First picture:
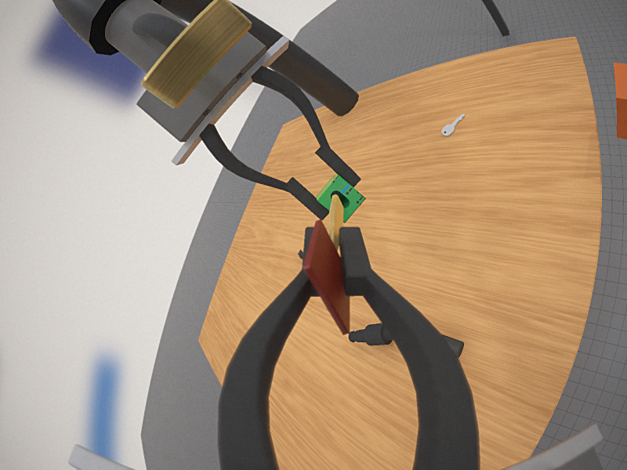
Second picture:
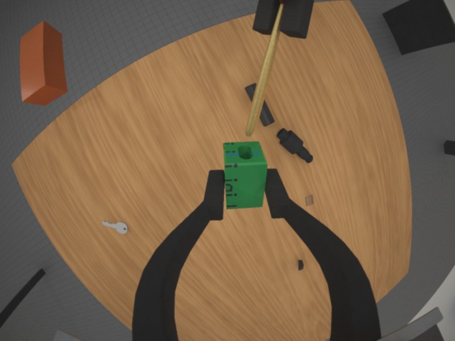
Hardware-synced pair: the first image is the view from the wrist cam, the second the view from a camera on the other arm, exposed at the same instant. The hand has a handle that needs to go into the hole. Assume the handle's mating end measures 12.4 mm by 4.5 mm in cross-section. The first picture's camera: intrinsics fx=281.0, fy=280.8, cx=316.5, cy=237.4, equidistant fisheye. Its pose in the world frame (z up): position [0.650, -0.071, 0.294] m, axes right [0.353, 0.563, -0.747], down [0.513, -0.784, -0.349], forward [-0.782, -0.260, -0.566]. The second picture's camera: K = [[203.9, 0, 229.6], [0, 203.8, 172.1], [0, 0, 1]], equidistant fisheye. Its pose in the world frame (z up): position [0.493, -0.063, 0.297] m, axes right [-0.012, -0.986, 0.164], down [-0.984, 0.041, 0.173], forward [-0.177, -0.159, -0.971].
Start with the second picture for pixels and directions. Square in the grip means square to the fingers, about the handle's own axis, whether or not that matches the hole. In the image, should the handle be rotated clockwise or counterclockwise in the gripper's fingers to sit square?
clockwise
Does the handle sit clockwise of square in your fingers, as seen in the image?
No
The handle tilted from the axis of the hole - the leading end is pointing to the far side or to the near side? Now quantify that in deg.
3° to the near side
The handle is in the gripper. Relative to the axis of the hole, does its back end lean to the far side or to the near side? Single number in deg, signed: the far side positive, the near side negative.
3
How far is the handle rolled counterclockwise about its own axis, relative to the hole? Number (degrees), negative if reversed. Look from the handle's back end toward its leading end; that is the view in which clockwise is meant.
-24
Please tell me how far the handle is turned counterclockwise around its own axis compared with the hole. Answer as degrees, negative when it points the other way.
-24
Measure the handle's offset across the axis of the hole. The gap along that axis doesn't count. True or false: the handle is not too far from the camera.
True
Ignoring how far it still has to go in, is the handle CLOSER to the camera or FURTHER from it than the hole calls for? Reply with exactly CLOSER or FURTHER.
CLOSER
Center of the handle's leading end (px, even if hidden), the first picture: (337, 201)
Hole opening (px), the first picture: (340, 199)
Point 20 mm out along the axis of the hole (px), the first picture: (343, 202)
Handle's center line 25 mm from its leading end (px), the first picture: (336, 213)
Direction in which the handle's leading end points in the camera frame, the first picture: [0.10, -0.41, 0.91]
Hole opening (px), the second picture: (245, 152)
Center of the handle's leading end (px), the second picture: (249, 134)
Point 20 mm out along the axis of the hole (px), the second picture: (245, 121)
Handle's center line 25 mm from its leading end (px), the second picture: (260, 92)
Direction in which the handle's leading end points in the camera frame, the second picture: [-0.20, 0.80, 0.57]
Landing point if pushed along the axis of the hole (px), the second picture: (248, 154)
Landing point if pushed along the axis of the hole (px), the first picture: (336, 199)
